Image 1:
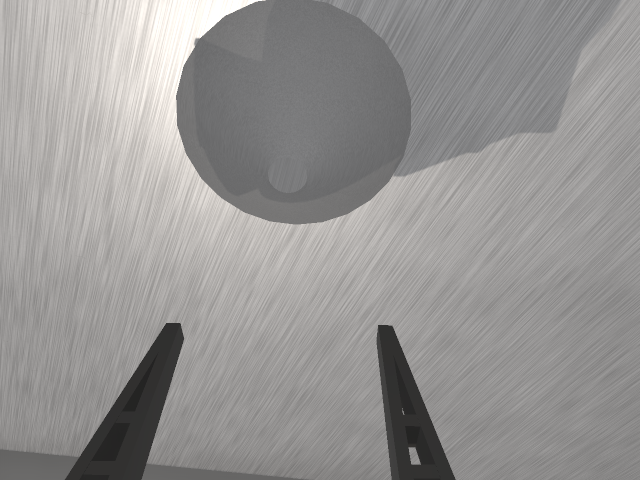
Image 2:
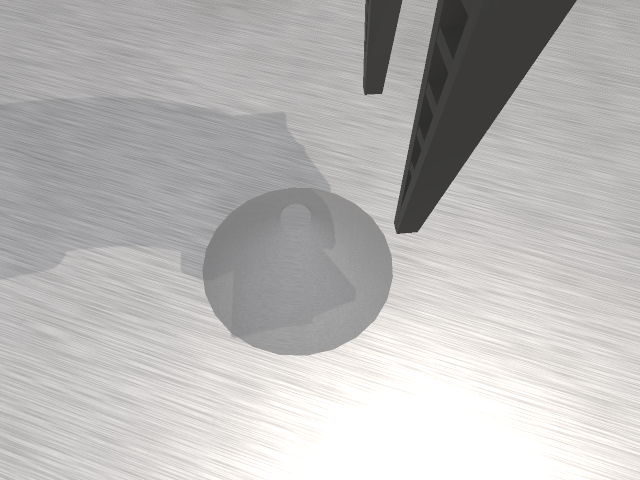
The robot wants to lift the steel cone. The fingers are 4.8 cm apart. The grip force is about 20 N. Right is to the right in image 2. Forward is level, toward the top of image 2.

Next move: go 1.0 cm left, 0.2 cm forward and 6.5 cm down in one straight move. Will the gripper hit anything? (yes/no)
yes
